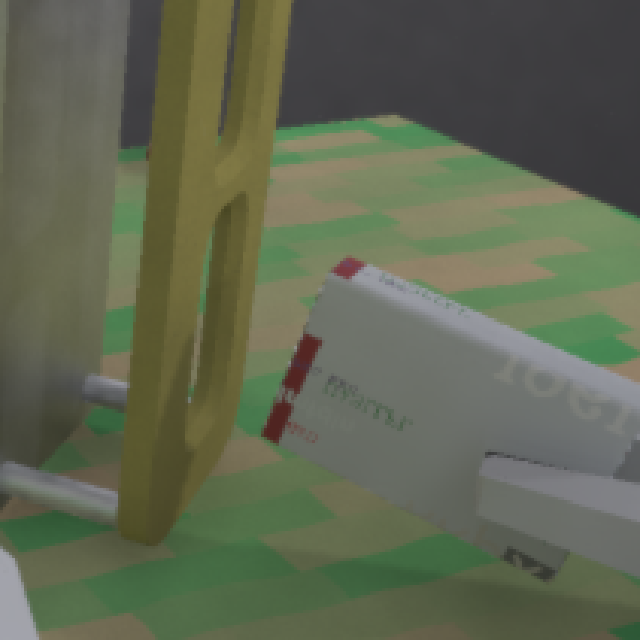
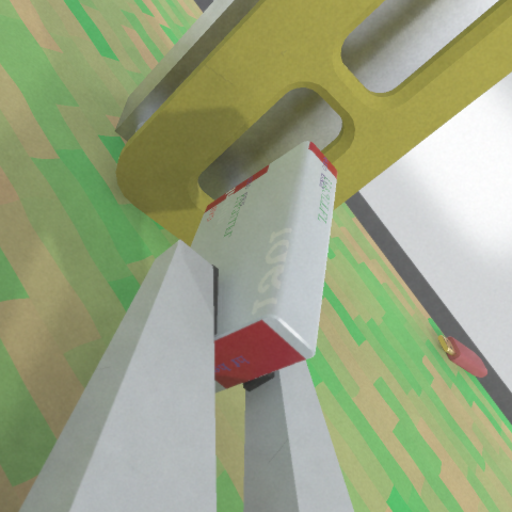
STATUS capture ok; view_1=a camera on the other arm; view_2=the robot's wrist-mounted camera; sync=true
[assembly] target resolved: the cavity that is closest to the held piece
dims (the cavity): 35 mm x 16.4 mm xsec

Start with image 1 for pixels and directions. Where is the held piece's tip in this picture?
(302, 347)
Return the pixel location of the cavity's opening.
(216, 324)
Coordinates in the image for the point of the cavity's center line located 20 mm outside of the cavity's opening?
(353, 354)
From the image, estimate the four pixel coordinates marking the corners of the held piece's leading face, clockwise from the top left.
(327, 270), (349, 252), (280, 415), (257, 438)
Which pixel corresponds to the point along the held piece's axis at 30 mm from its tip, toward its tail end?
(507, 445)
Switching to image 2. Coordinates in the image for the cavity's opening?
(268, 162)
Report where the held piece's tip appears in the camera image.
(268, 191)
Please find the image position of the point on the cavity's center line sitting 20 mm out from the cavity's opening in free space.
(274, 212)
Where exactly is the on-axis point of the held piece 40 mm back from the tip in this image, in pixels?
(224, 350)
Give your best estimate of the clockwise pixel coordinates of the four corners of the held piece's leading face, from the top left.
(203, 207), (309, 137), (341, 173), (234, 236)
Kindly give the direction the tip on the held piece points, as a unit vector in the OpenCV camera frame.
[0.21, -0.65, 0.73]
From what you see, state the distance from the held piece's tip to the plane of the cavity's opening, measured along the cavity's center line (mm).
13 mm
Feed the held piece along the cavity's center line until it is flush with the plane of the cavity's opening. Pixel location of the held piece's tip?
(265, 160)
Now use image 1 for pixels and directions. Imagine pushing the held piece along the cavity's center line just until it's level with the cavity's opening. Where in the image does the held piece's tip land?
(214, 327)
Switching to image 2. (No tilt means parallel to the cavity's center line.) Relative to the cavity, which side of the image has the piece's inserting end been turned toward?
Right
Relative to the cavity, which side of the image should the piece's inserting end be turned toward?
Left
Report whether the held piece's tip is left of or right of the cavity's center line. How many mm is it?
left, 1 mm
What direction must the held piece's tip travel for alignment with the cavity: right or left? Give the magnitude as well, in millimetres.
right, 1 mm
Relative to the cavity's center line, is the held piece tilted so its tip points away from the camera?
no
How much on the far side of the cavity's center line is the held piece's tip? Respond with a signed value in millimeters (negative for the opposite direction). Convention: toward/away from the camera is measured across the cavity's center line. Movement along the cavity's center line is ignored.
-1
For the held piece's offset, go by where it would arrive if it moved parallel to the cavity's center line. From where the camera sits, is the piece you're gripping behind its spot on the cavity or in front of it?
In front
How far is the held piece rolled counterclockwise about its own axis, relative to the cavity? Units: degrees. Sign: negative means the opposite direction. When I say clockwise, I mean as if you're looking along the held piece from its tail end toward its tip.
-2.9
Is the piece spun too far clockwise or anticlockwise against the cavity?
clockwise
